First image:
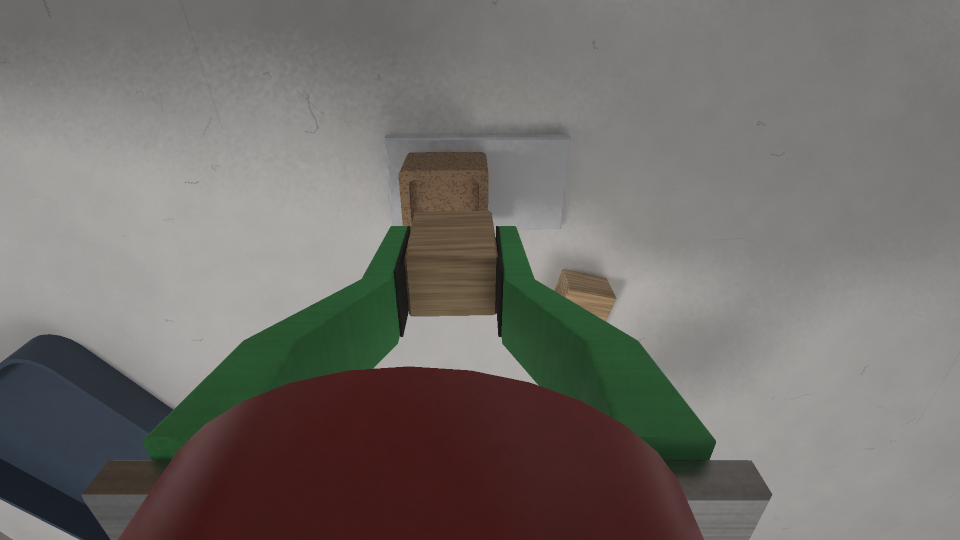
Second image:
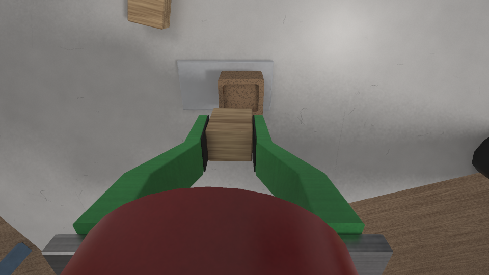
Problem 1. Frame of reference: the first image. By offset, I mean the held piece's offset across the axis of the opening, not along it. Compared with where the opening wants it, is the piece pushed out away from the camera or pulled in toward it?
Pulled in
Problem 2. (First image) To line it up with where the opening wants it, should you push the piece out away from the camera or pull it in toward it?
Push out
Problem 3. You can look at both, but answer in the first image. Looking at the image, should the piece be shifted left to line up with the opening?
Yes
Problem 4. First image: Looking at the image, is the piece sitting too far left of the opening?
No
